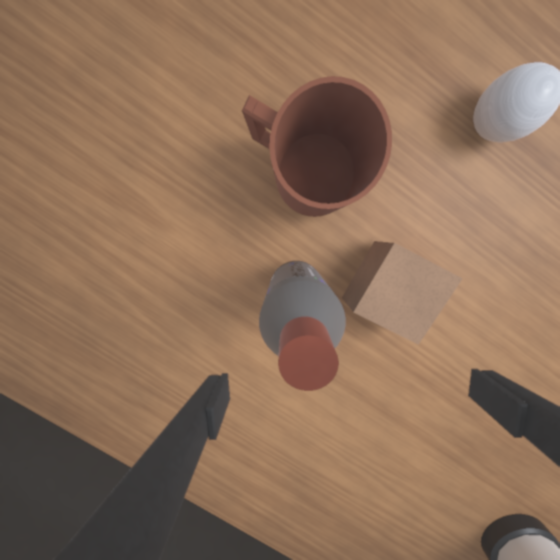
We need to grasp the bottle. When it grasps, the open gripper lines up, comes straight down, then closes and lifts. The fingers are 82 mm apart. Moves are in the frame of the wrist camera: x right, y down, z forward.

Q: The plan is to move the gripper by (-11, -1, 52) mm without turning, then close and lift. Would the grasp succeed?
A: Yes.

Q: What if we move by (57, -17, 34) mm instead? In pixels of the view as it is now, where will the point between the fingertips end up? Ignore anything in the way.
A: (444, 319)

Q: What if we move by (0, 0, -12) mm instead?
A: (356, 400)

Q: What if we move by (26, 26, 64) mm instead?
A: (360, 382)

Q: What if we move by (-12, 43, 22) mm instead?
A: (304, 460)
